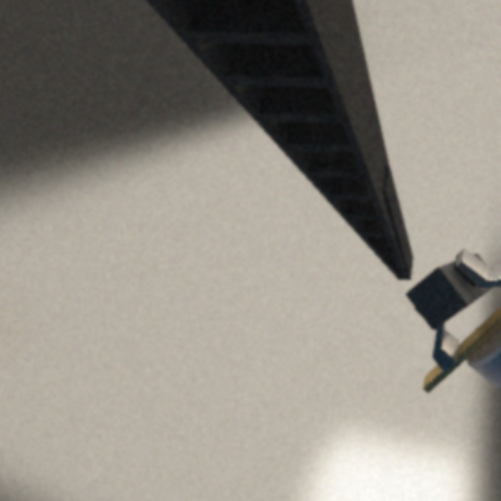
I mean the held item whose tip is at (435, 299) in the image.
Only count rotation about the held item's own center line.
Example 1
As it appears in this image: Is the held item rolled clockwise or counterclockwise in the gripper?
clockwise
